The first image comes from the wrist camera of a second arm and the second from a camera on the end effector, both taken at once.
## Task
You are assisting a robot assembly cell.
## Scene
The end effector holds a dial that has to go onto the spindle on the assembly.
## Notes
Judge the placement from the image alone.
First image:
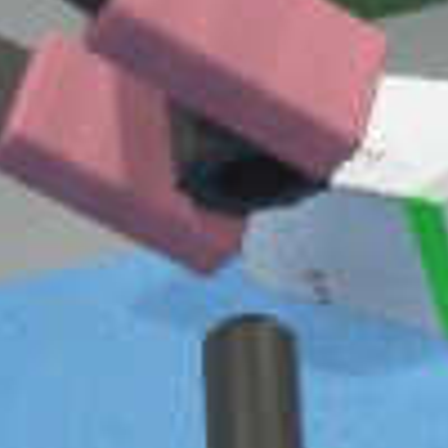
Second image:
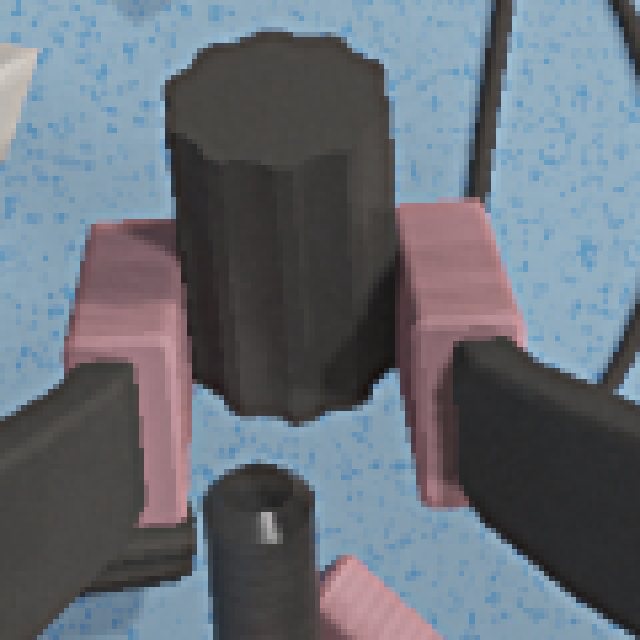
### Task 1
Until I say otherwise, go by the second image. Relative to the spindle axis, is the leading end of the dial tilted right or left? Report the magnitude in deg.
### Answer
0°
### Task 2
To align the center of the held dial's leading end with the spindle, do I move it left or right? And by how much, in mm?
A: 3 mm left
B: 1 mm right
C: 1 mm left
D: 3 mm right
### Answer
A
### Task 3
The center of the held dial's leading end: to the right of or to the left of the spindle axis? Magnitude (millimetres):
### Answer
Right, 3 mm
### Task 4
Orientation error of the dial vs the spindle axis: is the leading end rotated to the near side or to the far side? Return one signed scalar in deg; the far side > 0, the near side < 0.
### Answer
3
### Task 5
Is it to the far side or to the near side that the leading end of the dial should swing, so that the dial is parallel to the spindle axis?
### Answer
Near side
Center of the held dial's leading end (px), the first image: (258, 176)
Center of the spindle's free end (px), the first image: (248, 325)
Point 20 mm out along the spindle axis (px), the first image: (235, 112)
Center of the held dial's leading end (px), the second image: (294, 349)
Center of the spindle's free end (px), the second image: (256, 487)
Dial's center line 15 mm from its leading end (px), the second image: (281, 172)
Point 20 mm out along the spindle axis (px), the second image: (239, 259)
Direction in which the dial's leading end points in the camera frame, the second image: [0.05, 0.78, 0.62]
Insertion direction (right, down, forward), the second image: [0.05, 0.82, 0.58]
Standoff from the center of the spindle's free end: 12 mm
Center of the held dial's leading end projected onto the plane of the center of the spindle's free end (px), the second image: (302, 485)
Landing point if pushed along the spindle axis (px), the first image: (266, 311)
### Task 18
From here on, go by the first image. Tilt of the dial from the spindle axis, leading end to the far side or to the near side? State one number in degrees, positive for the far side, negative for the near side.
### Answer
1
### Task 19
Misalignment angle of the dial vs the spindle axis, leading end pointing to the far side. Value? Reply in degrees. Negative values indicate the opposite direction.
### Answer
1
